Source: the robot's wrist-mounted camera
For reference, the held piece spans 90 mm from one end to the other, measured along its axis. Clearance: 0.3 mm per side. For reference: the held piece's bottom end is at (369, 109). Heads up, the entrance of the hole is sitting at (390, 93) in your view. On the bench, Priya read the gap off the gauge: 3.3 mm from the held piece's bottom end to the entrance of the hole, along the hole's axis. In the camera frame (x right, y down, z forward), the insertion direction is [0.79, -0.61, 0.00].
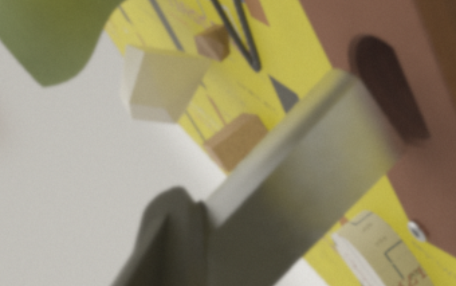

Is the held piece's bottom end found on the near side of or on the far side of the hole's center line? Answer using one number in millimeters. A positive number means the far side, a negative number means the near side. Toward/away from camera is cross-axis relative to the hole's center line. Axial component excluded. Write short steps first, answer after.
Tip at (369, 109), hole at (390, 93)
Gap along the axis ≈ 3.3 mm
Pushed straight in, it lands at (383, 99)
Its miss has a component of 9.1 px to the far side
Scale that way ≈ 2.35 px/mm
Offset = 9.1 / 2.35 = 3.9 mm
=> 3.9
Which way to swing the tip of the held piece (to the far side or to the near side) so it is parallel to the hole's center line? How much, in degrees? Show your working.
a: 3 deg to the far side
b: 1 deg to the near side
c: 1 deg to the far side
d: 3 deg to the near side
If it were straight, the held piece would be seen about 69° from end-on
It's seen about 72° from end-on
Its tail end leans 72 - 69 = 3° to the far side, so its tip points to the near side
=> a
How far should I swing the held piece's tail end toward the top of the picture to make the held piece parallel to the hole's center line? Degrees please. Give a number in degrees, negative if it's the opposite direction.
9
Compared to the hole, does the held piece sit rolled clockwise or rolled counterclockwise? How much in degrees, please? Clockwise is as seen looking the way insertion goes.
1 deg clockwise
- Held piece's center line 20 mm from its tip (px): (294, 186)
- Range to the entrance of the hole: 10.2 cm
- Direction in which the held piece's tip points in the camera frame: [0.70, -0.72, -0.07]
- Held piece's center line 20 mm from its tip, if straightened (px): (285, 174)
